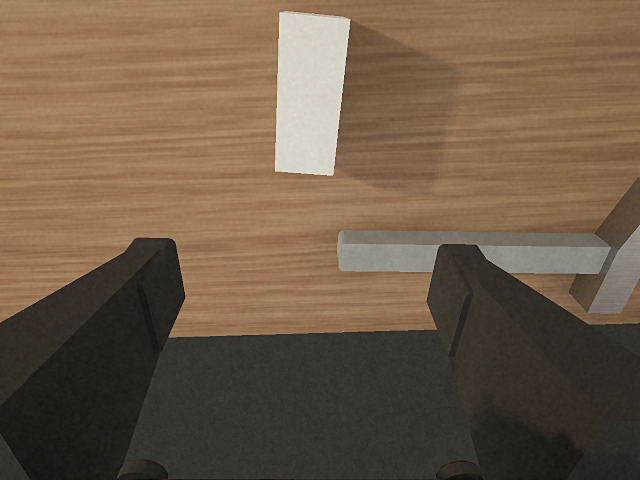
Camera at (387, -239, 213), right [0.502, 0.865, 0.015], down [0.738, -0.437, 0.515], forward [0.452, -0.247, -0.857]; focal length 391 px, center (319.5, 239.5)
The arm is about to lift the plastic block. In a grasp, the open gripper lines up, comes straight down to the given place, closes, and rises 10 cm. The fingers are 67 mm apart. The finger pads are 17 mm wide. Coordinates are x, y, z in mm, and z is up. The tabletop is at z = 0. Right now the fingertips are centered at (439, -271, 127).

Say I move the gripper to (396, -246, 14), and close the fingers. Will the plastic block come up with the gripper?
Yes

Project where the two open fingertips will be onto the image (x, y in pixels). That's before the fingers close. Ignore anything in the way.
(234, 32) and (383, 37)

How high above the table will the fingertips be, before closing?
14 mm
